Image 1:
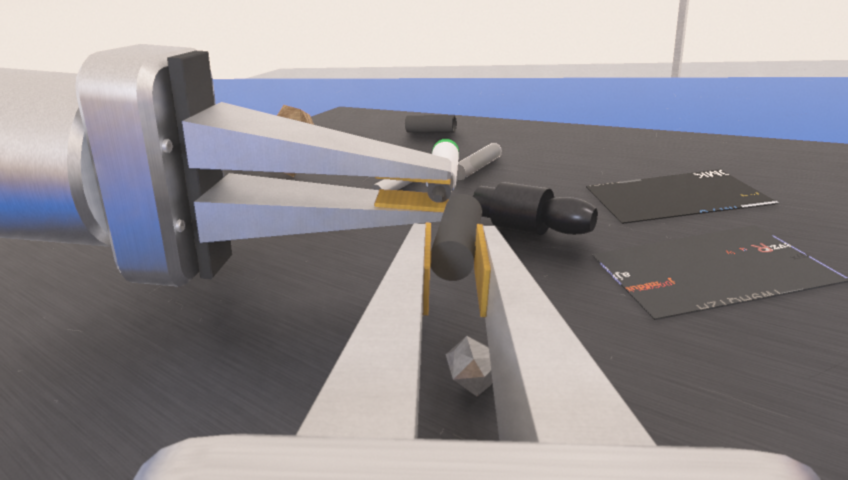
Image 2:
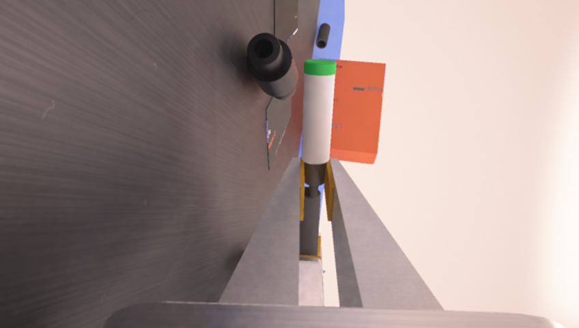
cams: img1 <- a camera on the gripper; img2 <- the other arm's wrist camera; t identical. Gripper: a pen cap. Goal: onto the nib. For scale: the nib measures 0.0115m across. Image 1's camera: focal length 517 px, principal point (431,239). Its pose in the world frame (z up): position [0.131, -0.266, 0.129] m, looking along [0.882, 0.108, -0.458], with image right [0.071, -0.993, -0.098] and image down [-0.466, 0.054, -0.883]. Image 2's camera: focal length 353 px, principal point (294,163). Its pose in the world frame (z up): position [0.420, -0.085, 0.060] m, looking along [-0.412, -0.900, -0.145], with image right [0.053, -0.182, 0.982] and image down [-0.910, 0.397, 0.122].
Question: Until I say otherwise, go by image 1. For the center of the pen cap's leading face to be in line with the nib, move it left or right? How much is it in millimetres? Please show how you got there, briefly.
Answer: Leading end at (463,211), nib at (438,198)
Gap along the axis ≈ 3.8 mm
Pushed straight on, it lands at (463,207)
Its miss has a component of 26.3 px right
Scale that way ≈ 2.39 px/mm
Offset = 26.3 / 2.39 = 11.0 mm
Answer: Left, 11.0 mm
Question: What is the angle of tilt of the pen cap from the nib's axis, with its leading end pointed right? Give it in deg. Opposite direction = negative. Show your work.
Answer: Leading end at (463,211)
30 mm back along its center line: (455,242)
If it were straight, that would be at (461,243)
The difference has a component of 6.1 px left
At about 2.78 px/mm, that's 6.1 / 2.78 = 2.2 mm
Its tail end leans asin(2.2 / 30) = 4° that way, so its leading end points right
Answer: 4
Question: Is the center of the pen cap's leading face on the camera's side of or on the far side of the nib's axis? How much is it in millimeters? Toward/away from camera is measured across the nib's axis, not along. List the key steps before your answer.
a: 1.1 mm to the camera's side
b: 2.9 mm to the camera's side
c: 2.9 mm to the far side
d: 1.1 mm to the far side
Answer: Image 1: leading end at (463,211), nib at (438,198)
Image 2: leading end at (307,191), nib at (313,195)
Let g be the gap along the axis, d the offset away from image 1's camera, and s the offset to the right in image 1
s ≈ 11.0 mm
In image 1 it looks 3.4 mm out along the axis: 0.37 g + 0.93 d - 0.06 s = 3.4
In image 2 it looks -1.9 mm out along the axis: 0.87 g + 0.03 d - 0.48 s = -1.9
Solving: g = 3.8 mm, d = 2.9 mm
Answer: c
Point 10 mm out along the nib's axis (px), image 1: (436,207)
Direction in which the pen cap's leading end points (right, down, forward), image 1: [0.15, -0.43, 0.89]
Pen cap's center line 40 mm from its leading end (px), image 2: (304,253)
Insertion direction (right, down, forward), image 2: [0.02, -0.91, -0.41]
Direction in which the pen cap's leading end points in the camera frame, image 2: [0.02, -0.94, -0.34]
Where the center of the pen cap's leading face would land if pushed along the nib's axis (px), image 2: (307,185)
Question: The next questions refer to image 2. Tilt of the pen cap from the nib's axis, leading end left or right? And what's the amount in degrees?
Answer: 0 degrees
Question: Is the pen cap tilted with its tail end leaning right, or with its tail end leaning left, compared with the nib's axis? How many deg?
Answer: 0 degrees
